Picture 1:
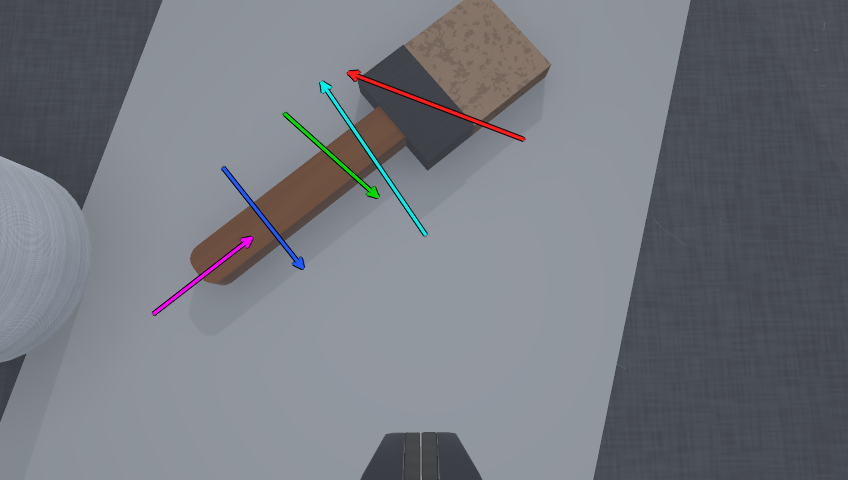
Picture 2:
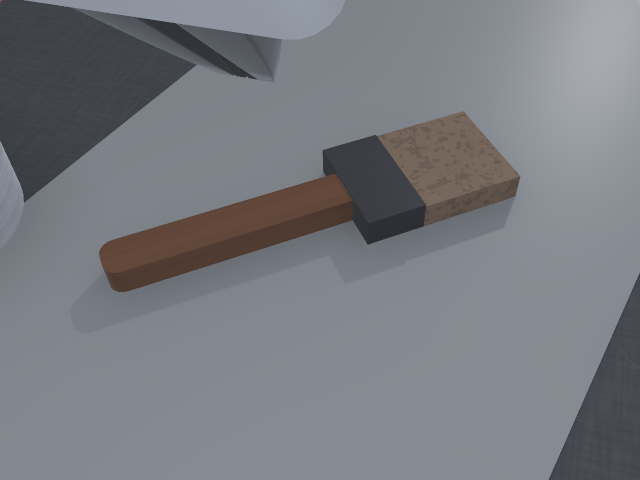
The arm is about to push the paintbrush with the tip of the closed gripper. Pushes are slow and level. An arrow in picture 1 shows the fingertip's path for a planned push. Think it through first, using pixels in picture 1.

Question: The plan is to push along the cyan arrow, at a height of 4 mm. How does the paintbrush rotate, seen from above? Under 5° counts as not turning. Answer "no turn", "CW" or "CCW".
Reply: Center of mass: (396, 123)
Path: (425, 234) to (322, 83)
Looking along the push, its line passes 17 mm left of the center of mass.
Pushing on the left turns it clockwise.
Answer: CW
